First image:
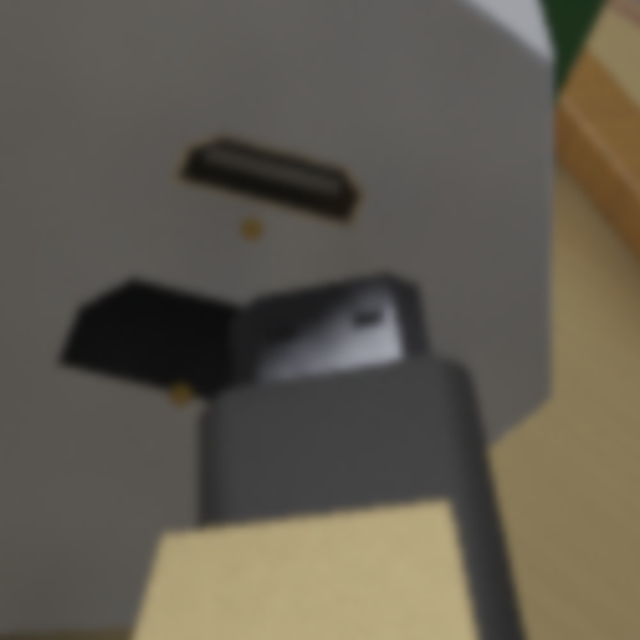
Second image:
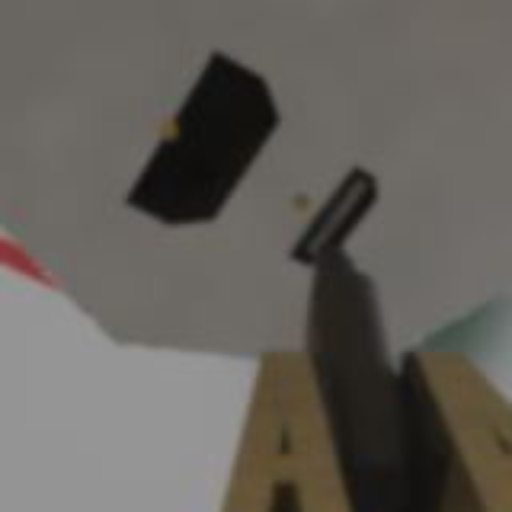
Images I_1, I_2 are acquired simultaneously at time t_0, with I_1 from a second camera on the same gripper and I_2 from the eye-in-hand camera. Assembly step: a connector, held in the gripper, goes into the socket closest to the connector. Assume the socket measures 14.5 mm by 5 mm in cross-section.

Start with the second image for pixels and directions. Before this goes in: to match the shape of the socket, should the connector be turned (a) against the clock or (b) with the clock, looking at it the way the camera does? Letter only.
b
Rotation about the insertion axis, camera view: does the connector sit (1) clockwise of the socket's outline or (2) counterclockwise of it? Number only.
2
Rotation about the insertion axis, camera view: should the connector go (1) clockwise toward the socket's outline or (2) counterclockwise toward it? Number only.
1
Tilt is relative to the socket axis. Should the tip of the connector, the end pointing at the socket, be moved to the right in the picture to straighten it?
No
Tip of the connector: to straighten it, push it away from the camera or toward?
Away
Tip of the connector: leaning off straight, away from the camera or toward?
Toward
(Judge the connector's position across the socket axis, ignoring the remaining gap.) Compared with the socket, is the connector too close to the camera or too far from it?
Too far
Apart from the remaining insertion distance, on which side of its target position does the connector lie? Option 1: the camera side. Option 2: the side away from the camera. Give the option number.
2
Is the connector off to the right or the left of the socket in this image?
The left
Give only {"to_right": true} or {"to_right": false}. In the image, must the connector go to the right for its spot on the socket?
{"to_right": true}
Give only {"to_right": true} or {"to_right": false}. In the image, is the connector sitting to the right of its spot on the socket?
{"to_right": false}
